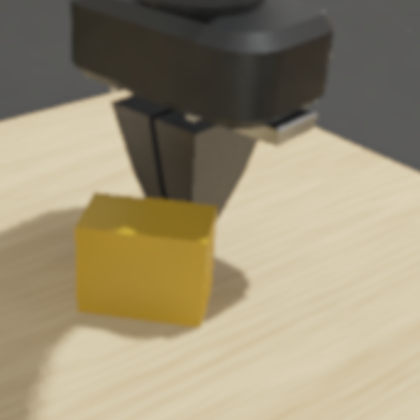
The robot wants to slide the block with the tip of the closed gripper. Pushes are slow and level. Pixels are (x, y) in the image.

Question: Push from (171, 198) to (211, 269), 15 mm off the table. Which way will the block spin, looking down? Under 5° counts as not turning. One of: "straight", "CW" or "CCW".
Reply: CW
